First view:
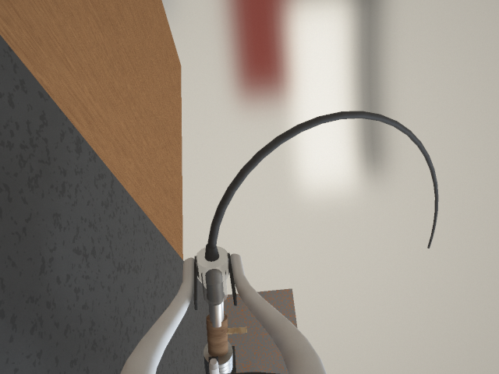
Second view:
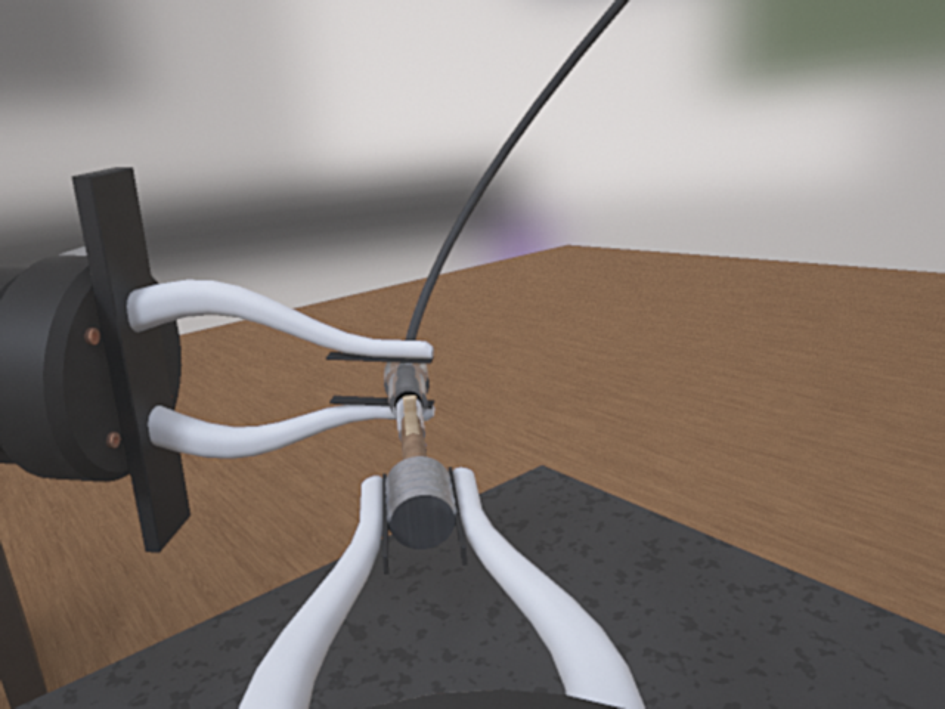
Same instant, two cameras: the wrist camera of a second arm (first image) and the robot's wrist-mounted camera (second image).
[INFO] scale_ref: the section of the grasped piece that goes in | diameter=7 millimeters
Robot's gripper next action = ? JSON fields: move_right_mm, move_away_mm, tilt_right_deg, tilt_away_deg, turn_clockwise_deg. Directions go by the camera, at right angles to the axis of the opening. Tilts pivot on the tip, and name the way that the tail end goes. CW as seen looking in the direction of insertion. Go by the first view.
{"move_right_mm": 0.0, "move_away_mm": 0.0, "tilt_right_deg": 2, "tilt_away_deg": -1, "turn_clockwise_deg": 0}
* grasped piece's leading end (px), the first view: [216, 299]
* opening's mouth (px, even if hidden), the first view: [215, 295]
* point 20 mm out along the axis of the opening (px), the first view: [218, 323]
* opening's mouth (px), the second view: [408, 403]
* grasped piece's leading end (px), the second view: [408, 407]
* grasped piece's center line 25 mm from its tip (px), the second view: [414, 451]
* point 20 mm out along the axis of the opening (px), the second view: [410, 435]
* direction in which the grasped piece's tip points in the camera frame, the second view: [-0.13, -0.38, 0.92]
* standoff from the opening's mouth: 3 mm
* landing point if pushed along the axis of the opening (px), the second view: [408, 403]
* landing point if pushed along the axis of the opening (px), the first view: [215, 295]
